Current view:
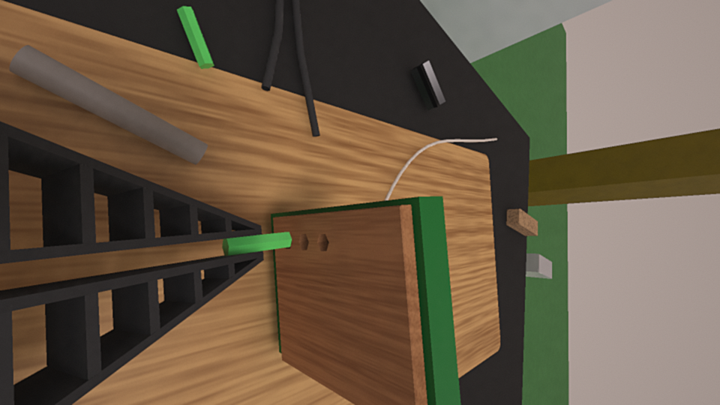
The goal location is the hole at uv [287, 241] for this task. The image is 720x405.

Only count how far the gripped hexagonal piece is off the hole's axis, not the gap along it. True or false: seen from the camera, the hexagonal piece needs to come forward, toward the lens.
False
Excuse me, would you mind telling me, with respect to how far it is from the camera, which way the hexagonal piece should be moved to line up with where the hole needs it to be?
Farther from the camera
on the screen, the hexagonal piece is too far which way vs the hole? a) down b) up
b
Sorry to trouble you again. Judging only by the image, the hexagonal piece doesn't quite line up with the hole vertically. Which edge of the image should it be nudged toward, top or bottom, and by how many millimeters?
Bottom, 1 mm
